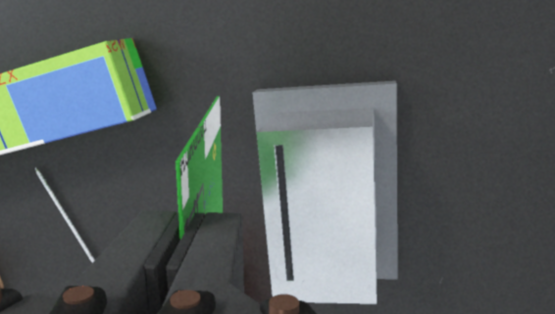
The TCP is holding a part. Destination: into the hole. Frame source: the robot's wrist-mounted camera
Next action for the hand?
Tilt the part's rear end 11° left, pivoting on its leading end. Twist it 5° counterclockwise, as seen from its rear end. Shift the part 0.0230 m right and 0.0195 m down in the image. Then slide it straight in.
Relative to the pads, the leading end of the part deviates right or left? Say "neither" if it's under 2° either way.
left
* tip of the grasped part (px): [220, 170]
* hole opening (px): [284, 216]
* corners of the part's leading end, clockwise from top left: [217, 100], [219, 100], [223, 234], [221, 233]
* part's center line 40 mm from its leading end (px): [208, 208]
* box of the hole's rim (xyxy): [274, 145, 293, 280]
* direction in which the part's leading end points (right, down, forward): [0.00, -0.35, 0.94]
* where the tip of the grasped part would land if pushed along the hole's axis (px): [225, 164]
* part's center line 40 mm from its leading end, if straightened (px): [183, 208]
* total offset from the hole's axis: 0.0301 m
